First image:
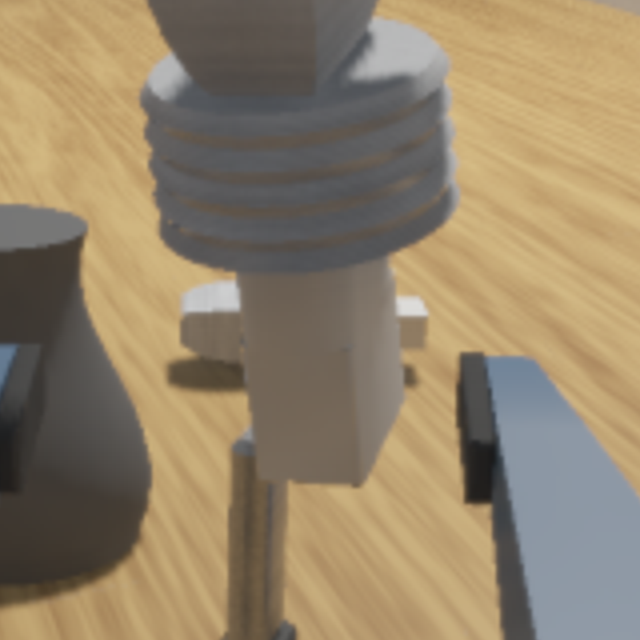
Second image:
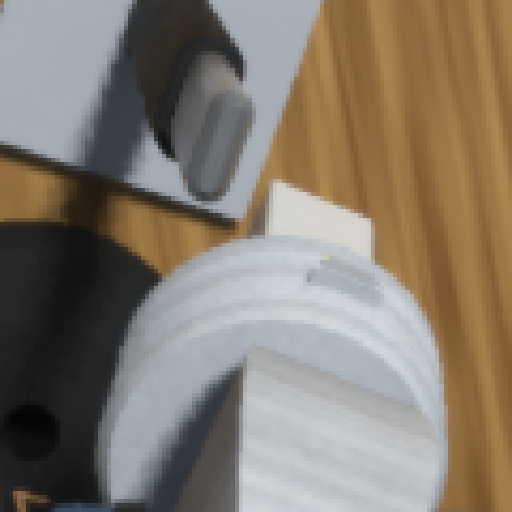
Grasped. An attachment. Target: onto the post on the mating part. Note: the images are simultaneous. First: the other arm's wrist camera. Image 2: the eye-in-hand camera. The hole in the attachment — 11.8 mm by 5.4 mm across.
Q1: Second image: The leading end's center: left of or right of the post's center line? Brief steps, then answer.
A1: Leading end at [287, 276], post at [220, 149]
Gap along the axis ≈ 3.1 mm
Pushed straight on, it lands at [283, 267]
Its miss has a component of 62.4 px right
Scale that way ≈ 10.59 px/mm
Offset = 62.4 / 10.59 = 5.9 mm
Answer: right

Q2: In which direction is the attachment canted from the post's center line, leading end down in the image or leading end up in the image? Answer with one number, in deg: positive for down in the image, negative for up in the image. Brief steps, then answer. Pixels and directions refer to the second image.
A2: Leading end at [287, 276]
30 mm back along its center line: [274, 425]
If it were straight, that would be at [333, 374]
The difference has a component of 51.3 px down in the image
At about 11.82 px/mm, that's 51.3 / 11.82 = 4.3 mm
Its tail end leans asin(4.3 / 30) = 8° that way, so its leading end points up in the image
Answer: -8

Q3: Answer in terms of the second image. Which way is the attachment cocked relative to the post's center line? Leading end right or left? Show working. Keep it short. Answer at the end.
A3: Leading end at [287, 276]
30 mm back along its center line: [274, 425]
If it were straight, that would be at [333, 374]
The difference has a component of 57.4 px left
At about 12.39 px/mm, that's 57.4 / 12.39 = 4.6 mm
Its tail end leans asin(4.6 / 30) = 9° that way, so its leading end points right
Answer: right

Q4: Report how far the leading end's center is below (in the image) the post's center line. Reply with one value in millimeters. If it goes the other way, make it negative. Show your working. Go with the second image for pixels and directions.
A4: Leading end at [287, 276], post at [220, 149]
Gap along the axis ≈ 3.1 mm
Pushed straight on, it lands at [283, 267]
Its miss has a component of 120.1 px down in the image
Scale that way ≈ 10.41 px/mm
Offset = 120.1 / 10.41 = 11.5 mm
Answer: 11.5
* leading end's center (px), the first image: [334, 439]
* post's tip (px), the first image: [261, 426]
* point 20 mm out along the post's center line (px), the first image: [267, 236]
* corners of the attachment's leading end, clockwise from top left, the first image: [307, 393], [407, 398], [364, 489], [255, 482]
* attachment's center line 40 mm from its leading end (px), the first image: [290, 39]
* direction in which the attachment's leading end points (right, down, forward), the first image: [0.11, 0.90, 0.42]
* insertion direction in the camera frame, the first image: [-0.03, 0.96, 0.28]
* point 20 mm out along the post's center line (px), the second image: [242, 197]
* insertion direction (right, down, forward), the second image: [-0.13, -0.33, 0.93]
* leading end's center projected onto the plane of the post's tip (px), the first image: [332, 468]

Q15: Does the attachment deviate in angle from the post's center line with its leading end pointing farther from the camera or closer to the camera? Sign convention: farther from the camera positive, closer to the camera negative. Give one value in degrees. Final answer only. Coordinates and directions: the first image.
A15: 9

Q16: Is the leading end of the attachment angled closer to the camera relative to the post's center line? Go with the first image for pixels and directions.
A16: no
